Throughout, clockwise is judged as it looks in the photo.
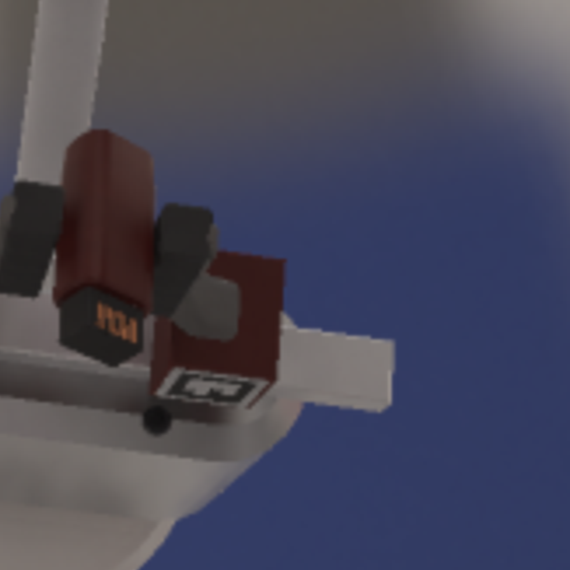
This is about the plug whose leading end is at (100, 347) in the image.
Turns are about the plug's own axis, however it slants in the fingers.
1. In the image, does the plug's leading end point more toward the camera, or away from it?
Toward

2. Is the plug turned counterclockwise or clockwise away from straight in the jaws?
Clockwise
